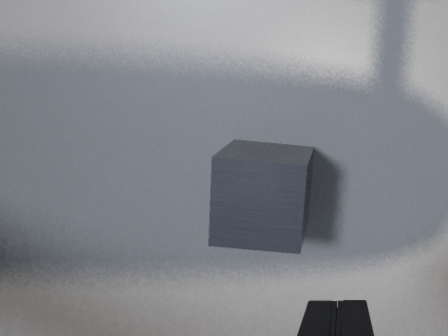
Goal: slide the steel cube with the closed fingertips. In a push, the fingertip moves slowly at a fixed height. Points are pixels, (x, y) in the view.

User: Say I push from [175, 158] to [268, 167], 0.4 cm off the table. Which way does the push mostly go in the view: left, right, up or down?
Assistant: right

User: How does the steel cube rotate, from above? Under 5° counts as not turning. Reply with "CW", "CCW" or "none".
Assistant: CW
